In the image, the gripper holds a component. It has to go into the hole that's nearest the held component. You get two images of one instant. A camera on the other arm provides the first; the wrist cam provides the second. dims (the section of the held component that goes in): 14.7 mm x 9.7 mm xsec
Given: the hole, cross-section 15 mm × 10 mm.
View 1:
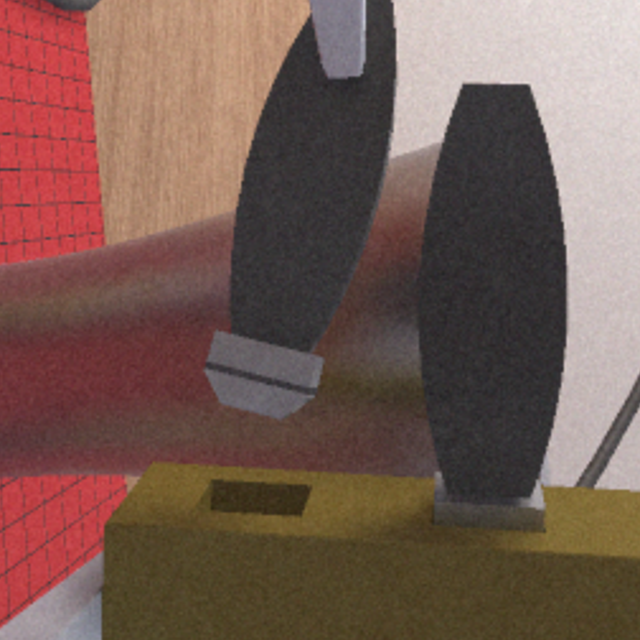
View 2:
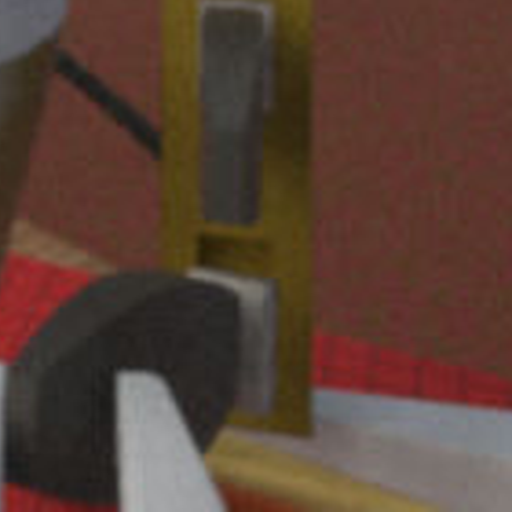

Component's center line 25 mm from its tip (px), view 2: [176, 361]
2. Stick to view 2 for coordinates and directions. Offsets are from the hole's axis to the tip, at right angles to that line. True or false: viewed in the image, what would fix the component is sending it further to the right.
False
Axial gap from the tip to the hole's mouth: 12.8 mm
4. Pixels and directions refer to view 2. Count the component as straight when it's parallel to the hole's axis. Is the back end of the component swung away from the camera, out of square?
No
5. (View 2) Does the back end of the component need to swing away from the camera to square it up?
Yes
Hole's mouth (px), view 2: [234, 293]
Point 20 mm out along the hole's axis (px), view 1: [257, 354]
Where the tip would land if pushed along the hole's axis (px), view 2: [248, 294]
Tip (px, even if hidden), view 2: [247, 331]
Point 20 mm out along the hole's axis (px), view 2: [231, 353]
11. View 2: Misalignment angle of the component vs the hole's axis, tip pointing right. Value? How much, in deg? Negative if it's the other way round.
18
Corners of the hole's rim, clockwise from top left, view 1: [211, 479], [312, 485], [301, 516], [193, 510]
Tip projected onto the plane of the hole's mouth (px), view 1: [252, 503]
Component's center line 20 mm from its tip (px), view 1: [291, 268]
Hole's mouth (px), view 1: [254, 497]
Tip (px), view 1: [254, 411]
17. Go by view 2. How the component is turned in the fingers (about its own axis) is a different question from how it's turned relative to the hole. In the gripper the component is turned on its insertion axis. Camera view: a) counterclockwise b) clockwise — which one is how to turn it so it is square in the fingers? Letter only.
a
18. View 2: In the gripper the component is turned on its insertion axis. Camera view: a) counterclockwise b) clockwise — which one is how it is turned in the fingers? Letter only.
b
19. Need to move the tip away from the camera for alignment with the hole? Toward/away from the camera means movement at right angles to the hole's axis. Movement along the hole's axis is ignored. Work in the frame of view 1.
Yes
